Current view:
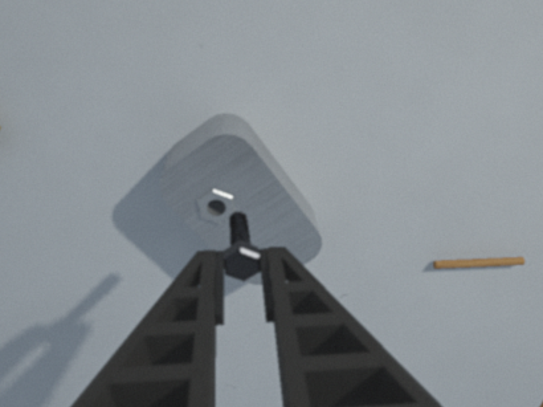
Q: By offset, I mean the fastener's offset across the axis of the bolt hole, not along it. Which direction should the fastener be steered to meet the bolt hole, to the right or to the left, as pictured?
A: It should be steered to the left.
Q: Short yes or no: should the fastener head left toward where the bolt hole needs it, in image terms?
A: Yes
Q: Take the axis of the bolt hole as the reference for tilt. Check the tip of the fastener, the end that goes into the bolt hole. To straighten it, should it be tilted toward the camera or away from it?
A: Toward the camera
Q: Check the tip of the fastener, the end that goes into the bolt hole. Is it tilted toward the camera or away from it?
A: Away from it
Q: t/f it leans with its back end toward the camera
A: true
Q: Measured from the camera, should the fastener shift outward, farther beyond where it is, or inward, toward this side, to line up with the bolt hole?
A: Outward
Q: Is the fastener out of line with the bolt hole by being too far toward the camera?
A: Yes
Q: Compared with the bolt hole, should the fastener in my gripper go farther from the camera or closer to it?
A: It should go farther from the camera.
